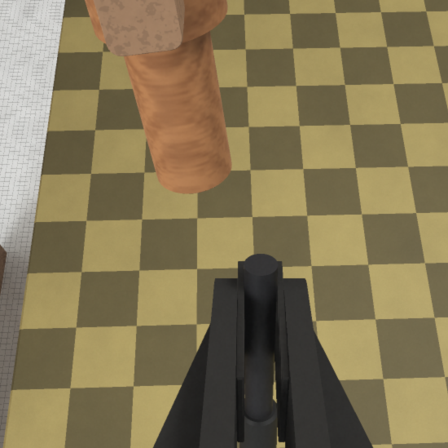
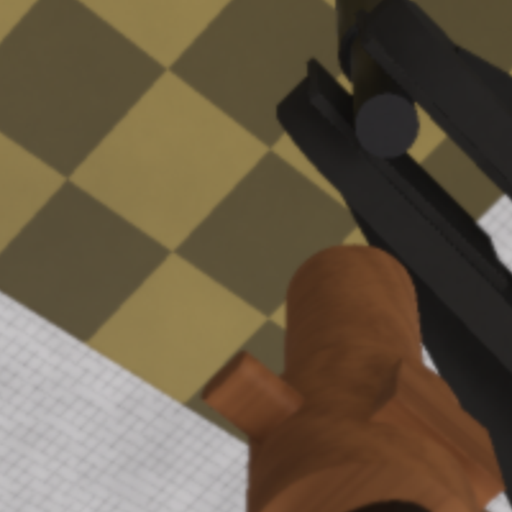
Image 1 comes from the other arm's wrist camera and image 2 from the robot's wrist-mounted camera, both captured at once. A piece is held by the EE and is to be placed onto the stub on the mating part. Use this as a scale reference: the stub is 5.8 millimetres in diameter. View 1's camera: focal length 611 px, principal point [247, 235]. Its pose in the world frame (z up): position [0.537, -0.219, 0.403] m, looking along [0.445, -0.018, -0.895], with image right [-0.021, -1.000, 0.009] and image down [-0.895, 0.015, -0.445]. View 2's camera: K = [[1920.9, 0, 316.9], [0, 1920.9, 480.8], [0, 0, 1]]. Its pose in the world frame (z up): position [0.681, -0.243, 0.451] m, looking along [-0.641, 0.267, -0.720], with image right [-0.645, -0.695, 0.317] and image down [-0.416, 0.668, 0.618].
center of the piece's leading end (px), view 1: [194, 170]
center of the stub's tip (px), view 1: [260, 264]
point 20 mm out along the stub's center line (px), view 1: [262, 161]
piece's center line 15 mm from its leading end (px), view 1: [174, 76]
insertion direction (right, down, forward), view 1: [0.00, 0.80, 0.61]
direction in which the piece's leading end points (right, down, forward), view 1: [0.11, 0.71, 0.70]
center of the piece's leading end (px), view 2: [350, 302]
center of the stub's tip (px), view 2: [387, 126]
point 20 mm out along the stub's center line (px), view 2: [395, 175]
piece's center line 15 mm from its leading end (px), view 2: [355, 390]
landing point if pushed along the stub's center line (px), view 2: [347, 236]
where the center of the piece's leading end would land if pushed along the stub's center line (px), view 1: [201, 283]

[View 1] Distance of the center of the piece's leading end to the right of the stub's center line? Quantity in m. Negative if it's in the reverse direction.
-0.0099

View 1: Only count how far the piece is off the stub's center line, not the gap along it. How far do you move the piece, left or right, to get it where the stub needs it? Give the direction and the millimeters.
9.9 mm right

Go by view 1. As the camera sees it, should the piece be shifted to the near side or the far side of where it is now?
the far side

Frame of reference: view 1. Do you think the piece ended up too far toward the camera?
Yes

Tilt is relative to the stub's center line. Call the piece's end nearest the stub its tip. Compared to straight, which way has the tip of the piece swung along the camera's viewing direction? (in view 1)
Away from the camera

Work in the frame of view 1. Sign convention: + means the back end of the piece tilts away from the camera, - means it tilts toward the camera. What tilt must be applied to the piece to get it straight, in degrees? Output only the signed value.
+7

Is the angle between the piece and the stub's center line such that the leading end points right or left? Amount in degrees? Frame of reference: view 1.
right, 7°
